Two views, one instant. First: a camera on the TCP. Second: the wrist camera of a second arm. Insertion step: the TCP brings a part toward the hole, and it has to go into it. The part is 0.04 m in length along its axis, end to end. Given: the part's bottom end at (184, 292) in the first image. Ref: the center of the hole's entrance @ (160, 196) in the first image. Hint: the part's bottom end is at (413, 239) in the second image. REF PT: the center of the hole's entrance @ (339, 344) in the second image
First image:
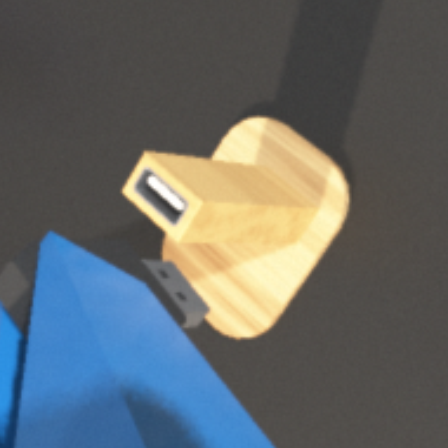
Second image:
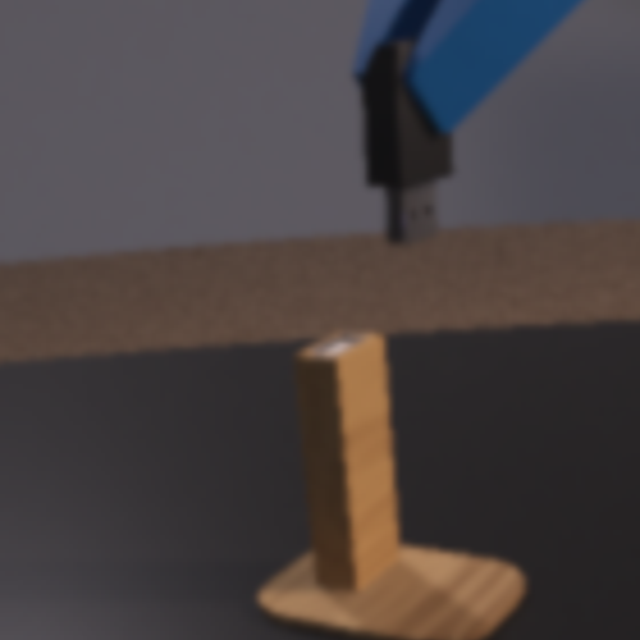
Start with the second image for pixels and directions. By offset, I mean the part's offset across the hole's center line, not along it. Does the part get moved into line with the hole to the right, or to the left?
left

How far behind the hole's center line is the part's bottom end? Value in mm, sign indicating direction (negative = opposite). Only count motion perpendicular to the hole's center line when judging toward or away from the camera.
18.8

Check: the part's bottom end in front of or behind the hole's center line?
Behind

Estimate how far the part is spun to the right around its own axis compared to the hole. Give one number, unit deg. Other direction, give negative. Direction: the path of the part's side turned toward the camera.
-8
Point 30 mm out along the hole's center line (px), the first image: (59, 189)
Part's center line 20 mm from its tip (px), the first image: (110, 297)
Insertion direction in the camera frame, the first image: [0.65, 0.01, 0.76]
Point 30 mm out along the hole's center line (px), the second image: (327, 190)
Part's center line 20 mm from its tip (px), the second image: (409, 141)
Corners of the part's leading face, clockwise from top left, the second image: (386, 243), (421, 232), (438, 234), (404, 245)
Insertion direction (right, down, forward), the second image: [0.04, 0.93, 0.36]
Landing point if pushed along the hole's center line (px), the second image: (417, 315)
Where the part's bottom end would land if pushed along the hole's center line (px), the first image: (233, 290)

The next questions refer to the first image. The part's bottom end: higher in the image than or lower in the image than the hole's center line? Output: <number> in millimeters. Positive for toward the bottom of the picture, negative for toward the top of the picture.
17.8

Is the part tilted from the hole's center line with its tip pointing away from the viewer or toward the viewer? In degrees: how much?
1° toward

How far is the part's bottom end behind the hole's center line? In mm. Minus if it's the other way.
-17.1

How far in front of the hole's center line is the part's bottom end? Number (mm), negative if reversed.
17.1
